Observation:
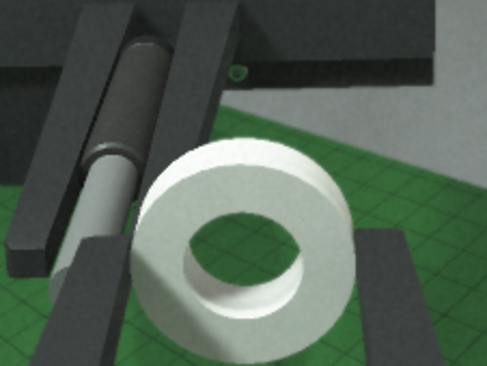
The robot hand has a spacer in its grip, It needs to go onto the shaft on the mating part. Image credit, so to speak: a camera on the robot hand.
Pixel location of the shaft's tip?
[77, 291]

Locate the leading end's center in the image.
[245, 235]

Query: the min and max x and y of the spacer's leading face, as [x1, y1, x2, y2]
[138, 138, 352, 328]

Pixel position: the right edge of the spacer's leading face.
[350, 254]

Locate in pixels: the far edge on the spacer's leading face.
[225, 327]

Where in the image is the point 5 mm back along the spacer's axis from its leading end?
[243, 258]

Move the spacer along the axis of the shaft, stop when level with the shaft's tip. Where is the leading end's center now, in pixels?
[246, 222]

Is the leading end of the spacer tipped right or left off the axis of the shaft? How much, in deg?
Right, 1°

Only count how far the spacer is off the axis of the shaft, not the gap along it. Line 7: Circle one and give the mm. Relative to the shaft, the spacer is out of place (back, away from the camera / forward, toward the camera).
Forward, toward the camera, 15.2 mm

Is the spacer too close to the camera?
Yes.

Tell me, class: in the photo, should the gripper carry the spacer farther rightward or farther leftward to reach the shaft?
It should carry it farther leftward.

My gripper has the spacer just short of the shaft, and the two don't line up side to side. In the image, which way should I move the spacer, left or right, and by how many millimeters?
Left, 21.2 mm
